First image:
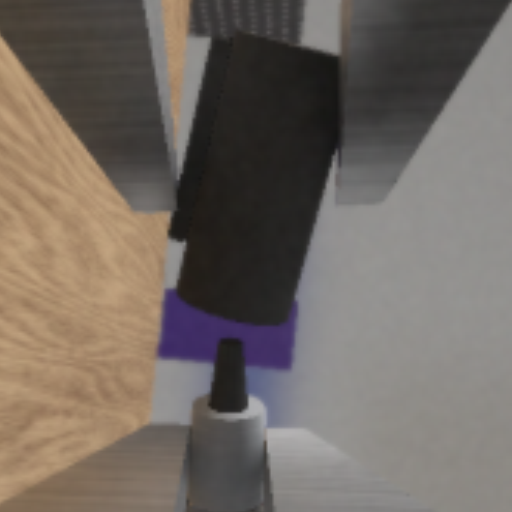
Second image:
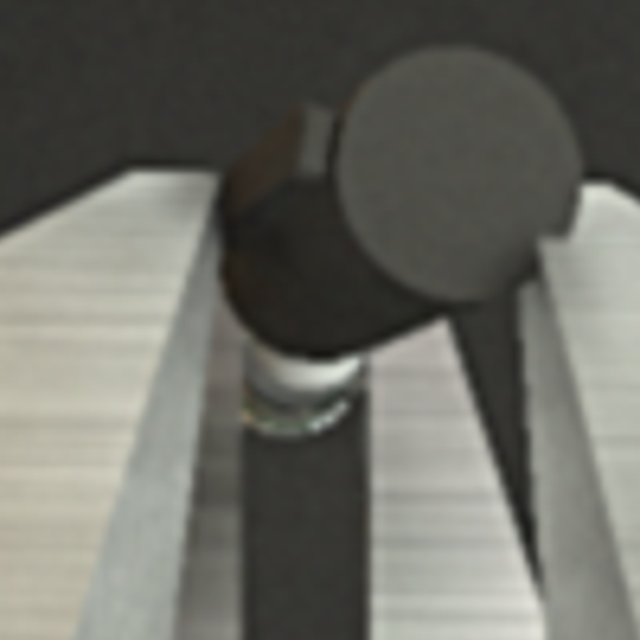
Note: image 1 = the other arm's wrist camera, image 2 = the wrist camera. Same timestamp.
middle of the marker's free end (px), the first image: [230, 341]
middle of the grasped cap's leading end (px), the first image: [231, 305]
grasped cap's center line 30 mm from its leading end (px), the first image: [294, 61]
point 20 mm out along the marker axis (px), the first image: [236, 179]
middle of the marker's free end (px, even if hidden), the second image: [314, 315]
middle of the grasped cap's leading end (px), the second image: [317, 260]
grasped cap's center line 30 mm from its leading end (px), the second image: [451, 178]
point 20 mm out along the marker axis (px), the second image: [331, 283]
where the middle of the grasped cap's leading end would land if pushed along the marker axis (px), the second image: [314, 266]
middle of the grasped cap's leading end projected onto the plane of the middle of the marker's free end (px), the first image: [230, 332]

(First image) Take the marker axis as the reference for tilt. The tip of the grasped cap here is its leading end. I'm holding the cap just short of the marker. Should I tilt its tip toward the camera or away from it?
Away from the camera.

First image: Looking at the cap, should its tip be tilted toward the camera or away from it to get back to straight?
away

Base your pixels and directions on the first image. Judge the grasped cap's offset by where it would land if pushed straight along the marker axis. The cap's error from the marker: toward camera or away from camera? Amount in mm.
Away from camera, 3.5 mm.

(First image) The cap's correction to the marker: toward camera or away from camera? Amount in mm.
Toward camera, 3.5 mm.

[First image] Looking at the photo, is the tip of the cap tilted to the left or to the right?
To the left.
